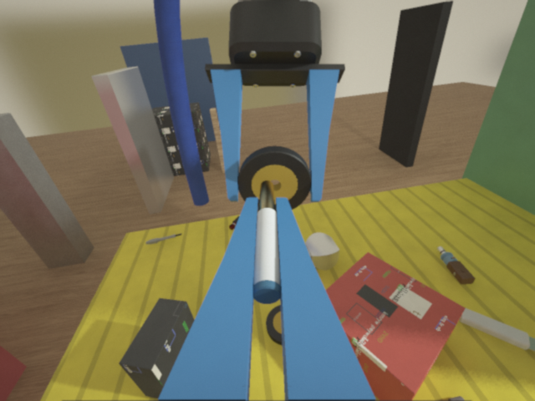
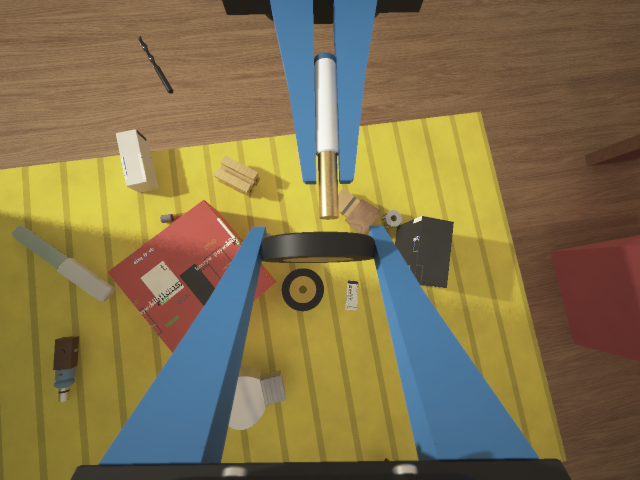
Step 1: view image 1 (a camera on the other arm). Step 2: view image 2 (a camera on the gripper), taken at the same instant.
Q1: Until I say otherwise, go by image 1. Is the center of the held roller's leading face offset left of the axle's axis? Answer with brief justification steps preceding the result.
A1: Leading end at (274, 185), axle at (266, 186)
Gap along the axis ≈ 10.2 mm
Pushed straight on, it lands at (274, 193)
Its miss has a component of 7.8 px right
Scale that way ≈ 1.4 px/mm
Offset = 7.8 / 1.4 = 5.6 mm
Answer: No
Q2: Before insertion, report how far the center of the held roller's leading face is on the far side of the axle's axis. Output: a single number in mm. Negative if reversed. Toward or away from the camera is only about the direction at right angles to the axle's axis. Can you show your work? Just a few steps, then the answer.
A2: Image 1: leading end at (274, 185), axle at (266, 186)
Image 2: leading end at (317, 240), axle at (329, 217)
Let g be the gap along the axis, d the offset away from image 1's camera, and s the offset to the right in image 1
s ≈ 5.6 mm
In image 1 it looks 0.4 mm out along the axis: 0.53 g - 0.85 d + 0.03 s = 0.4
In image 2 it looks 11.1 mm out along the axis: 0.98 g + 0.2 d - 0.01 s = 11.1
Solving: g = 10.1 mm, d = 6.1 mm
Answer: 6.1
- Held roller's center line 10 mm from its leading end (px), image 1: (274, 179)
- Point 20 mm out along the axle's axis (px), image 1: (266, 172)
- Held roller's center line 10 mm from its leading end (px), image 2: (318, 259)
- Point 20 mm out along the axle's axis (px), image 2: (330, 258)
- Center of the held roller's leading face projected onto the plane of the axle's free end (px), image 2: (317, 220)
